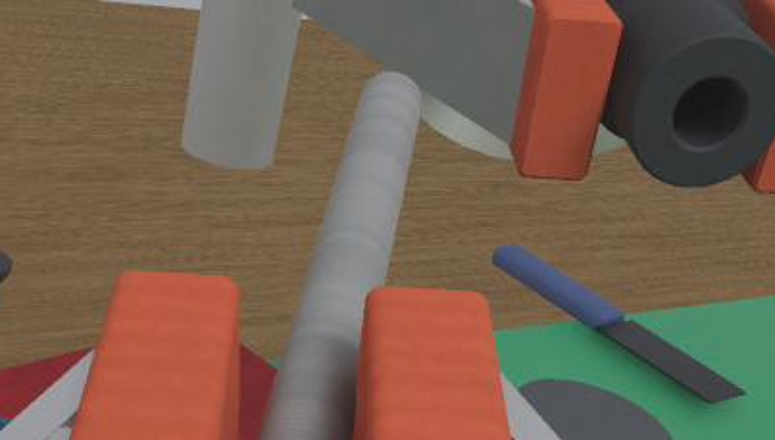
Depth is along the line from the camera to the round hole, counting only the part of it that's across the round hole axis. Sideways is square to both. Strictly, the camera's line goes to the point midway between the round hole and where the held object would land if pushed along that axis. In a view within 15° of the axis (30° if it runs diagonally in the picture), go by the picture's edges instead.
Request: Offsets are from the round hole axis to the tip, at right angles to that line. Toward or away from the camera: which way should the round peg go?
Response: Away from the camera
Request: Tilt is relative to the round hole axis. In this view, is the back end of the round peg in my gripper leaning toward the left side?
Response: Yes
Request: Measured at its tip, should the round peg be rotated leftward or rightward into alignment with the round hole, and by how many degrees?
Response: Leftward, 12°
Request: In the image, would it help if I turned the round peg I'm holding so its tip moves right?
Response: No
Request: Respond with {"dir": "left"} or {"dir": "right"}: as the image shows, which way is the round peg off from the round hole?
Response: {"dir": "left"}
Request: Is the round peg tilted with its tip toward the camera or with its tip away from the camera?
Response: It's tilted 2° with its tip toward the camera.
